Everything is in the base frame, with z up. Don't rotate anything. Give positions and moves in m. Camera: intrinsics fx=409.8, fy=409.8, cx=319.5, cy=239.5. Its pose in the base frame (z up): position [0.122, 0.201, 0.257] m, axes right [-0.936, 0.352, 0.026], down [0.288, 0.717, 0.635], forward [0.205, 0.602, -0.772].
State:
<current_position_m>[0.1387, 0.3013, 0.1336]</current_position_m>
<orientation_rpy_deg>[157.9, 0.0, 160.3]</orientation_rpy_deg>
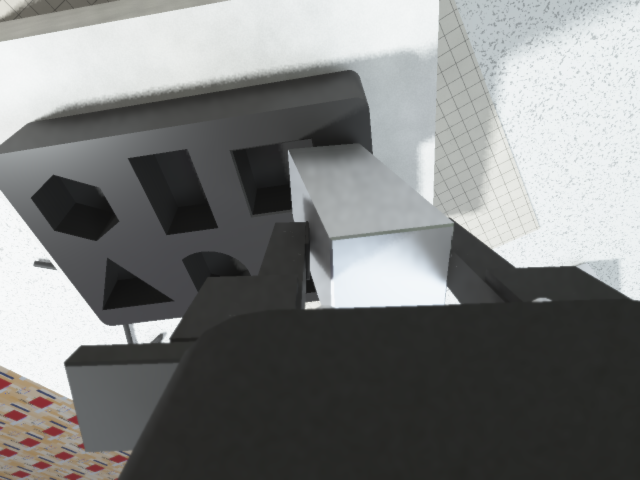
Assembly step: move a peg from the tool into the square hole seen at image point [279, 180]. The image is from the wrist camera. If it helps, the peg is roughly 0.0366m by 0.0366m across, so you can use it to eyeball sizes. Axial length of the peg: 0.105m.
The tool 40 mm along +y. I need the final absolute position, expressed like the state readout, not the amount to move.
[0.1387, 0.3413, 0.1336]

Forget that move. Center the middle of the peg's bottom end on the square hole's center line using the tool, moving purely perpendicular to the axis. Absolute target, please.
[0.1629, 0.2967, 0.1336]
